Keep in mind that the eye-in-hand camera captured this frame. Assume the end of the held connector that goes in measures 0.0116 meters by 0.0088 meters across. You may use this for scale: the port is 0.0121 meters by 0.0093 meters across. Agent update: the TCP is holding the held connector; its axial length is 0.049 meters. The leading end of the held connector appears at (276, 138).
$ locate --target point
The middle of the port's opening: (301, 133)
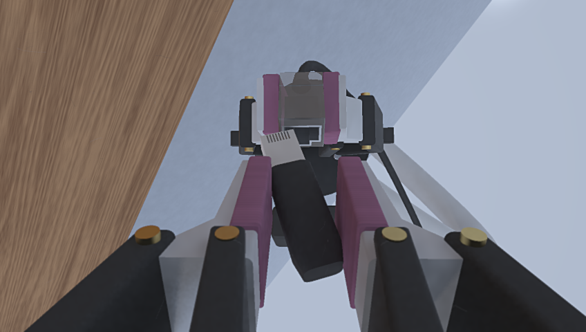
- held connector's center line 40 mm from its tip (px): (312, 241)
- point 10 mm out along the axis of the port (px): (301, 156)
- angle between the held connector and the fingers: 33°
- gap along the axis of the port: 2.3 mm
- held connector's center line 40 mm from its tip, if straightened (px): (272, 248)
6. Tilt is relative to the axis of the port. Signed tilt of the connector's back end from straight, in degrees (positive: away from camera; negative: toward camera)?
-2°
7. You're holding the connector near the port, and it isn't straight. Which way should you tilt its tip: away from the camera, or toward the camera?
toward
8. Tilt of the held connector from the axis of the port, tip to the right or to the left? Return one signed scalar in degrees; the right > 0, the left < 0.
-16
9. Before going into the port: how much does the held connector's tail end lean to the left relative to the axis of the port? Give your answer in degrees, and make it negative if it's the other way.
-16
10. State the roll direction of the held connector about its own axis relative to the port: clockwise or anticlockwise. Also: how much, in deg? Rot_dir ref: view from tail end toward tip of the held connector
clockwise, 2°
